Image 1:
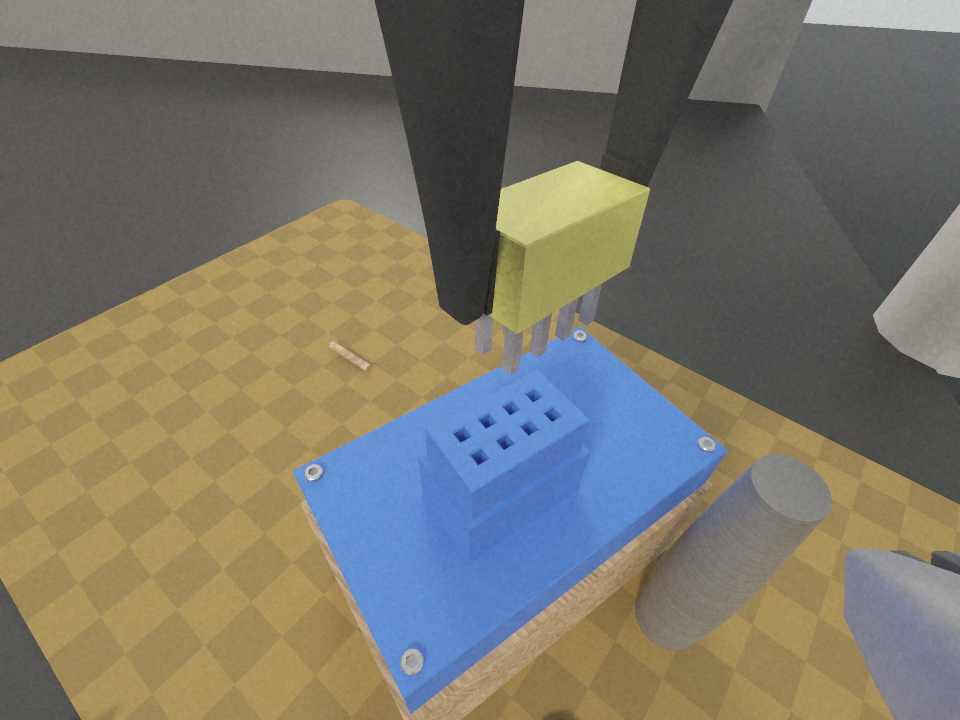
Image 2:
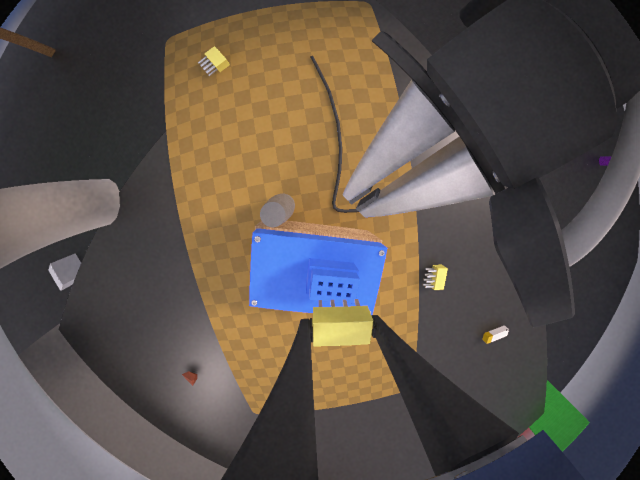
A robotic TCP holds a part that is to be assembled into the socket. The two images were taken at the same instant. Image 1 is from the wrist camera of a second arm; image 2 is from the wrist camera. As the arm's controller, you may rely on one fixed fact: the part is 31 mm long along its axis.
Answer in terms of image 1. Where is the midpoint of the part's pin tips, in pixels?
(536, 334)
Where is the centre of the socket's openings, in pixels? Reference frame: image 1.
(508, 423)
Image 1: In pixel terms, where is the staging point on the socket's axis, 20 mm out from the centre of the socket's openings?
(514, 373)
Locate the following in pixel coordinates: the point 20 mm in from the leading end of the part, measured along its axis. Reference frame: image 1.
(547, 252)
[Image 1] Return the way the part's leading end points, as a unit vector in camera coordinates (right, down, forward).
[-0.03, 0.74, 0.67]
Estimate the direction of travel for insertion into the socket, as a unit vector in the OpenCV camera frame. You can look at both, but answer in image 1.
[-0.03, 0.69, 0.73]
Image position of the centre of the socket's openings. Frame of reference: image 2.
(334, 289)
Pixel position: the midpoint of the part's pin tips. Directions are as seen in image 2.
(338, 306)
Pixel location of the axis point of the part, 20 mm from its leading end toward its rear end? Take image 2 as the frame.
(341, 323)
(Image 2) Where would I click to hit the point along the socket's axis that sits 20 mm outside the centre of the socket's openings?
(338, 301)
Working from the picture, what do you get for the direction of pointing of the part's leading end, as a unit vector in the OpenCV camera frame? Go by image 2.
[0.00, -0.28, 0.96]
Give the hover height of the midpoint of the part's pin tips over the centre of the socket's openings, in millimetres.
34
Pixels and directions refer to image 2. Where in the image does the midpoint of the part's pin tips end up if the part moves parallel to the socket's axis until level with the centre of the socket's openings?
(332, 286)
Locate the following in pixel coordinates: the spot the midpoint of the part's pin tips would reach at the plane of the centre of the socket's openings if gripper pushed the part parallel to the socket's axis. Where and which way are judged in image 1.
(522, 426)
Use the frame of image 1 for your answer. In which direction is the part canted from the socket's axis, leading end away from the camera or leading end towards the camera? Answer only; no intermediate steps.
Towards
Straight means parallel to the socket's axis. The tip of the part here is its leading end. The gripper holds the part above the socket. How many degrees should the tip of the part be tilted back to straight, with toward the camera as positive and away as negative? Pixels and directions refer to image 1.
-4.2°
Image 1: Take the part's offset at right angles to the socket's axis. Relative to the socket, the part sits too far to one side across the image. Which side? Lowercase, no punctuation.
right
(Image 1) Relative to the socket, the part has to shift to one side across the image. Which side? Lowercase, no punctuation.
left
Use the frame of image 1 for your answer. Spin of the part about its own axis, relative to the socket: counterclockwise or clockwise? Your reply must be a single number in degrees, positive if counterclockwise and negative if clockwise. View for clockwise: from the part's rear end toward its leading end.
8.1
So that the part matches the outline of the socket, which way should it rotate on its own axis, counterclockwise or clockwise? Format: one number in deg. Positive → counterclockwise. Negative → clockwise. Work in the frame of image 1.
-8.1
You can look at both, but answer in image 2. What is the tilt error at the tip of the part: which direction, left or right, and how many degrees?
Right, 3.8°
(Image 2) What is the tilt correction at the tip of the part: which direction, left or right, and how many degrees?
Left, 3.8°
